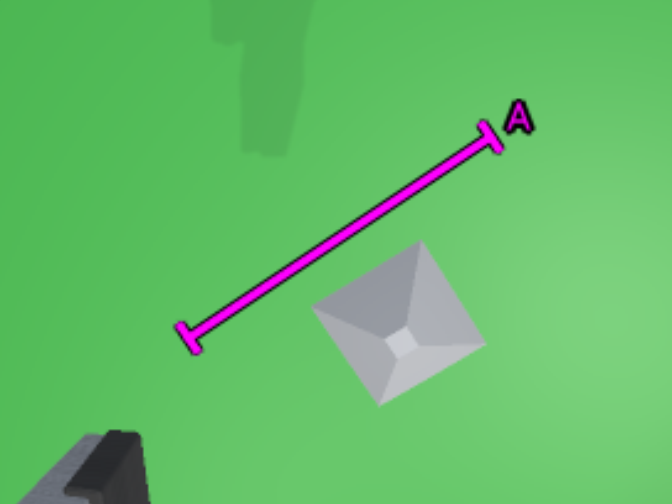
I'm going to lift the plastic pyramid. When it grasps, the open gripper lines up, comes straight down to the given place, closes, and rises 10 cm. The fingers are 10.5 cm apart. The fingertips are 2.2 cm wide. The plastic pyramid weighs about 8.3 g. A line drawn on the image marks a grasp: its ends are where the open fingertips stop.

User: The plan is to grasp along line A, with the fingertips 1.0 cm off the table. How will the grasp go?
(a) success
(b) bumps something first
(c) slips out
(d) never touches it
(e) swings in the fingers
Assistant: d
